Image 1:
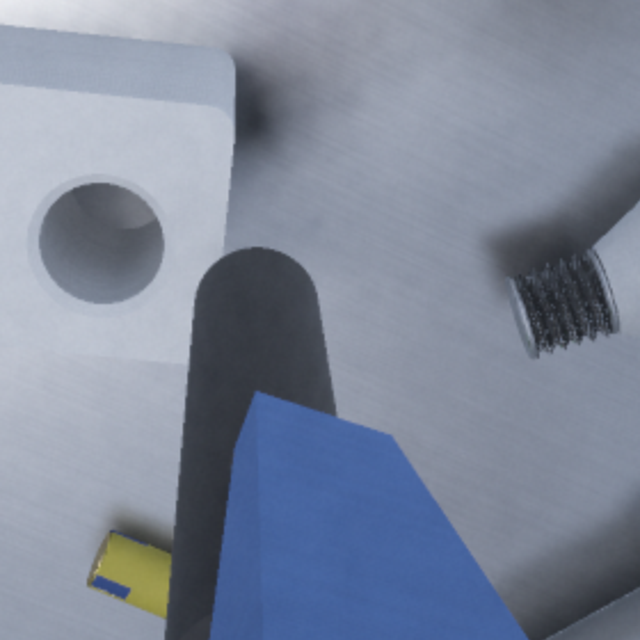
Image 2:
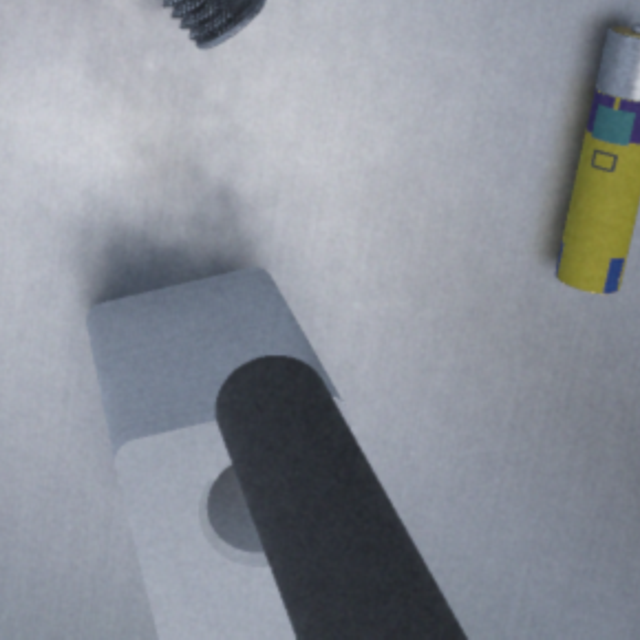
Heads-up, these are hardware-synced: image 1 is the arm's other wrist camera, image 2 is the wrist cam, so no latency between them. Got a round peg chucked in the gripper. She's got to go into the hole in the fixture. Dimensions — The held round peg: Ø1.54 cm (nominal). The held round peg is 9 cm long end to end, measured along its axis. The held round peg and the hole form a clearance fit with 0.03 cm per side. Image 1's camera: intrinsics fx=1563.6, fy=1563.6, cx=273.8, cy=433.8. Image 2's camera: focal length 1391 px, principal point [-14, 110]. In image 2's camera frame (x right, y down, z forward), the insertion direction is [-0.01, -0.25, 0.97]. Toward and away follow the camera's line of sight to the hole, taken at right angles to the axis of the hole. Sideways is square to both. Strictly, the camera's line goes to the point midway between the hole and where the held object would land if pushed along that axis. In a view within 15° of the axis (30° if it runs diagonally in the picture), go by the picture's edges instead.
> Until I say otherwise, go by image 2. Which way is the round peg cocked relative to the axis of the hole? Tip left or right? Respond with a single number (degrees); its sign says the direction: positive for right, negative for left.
0
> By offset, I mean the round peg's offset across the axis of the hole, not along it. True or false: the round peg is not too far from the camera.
True
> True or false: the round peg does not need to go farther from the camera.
False
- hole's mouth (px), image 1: [100, 247]
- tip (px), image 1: [256, 307]
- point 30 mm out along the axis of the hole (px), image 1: [78, 319]
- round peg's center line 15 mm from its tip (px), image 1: [257, 347]
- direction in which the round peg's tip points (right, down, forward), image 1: [-0.02, -0.37, 0.93]
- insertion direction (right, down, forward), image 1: [-0.02, -0.37, 0.93]
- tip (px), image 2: [272, 407]
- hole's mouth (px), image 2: [263, 509]
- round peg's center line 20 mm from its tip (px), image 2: [307, 484]
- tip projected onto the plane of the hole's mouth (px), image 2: [259, 379]
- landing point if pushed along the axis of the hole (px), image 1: [255, 288]
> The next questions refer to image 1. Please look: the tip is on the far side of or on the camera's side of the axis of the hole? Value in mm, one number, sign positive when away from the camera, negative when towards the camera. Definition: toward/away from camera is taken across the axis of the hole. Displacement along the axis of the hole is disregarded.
3
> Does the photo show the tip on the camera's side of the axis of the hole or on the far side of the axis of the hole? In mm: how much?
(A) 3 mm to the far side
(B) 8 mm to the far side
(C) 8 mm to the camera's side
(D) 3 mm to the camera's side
A
